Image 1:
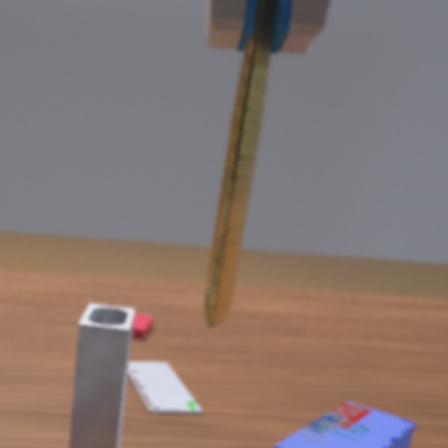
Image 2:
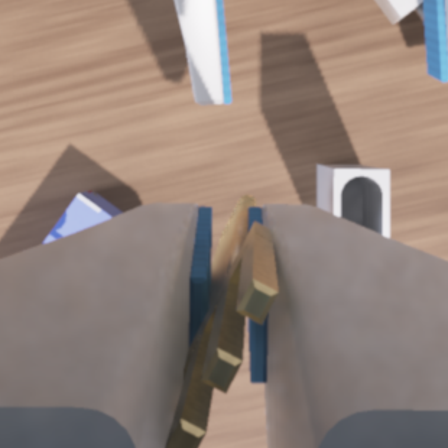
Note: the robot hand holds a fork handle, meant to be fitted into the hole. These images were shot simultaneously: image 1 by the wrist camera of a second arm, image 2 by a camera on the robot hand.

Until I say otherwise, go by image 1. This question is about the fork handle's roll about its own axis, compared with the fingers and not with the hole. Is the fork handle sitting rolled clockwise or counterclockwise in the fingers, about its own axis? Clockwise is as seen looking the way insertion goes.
Clockwise

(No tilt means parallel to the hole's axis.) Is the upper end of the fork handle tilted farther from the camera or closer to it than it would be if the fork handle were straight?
farther

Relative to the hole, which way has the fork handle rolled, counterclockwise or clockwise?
Clockwise

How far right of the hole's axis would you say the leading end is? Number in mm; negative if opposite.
24.1

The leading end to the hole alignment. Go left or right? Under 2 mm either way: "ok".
Left

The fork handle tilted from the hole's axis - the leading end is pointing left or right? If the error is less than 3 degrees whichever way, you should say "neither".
neither
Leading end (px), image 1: [214, 325]
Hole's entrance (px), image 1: [108, 316]
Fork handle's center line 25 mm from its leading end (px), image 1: [232, 212]
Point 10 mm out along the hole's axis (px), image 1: [112, 272]
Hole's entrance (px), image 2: [361, 216]
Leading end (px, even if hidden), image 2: [239, 218]
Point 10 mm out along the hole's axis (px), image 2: [367, 220]
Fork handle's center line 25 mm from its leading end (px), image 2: [236, 234]
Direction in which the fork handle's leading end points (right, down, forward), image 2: [0.01, 0.05, 1.00]
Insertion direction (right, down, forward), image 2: [0.01, 0.08, 1.00]
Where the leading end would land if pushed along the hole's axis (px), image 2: [239, 218]
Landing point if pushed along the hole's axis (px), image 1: [214, 327]
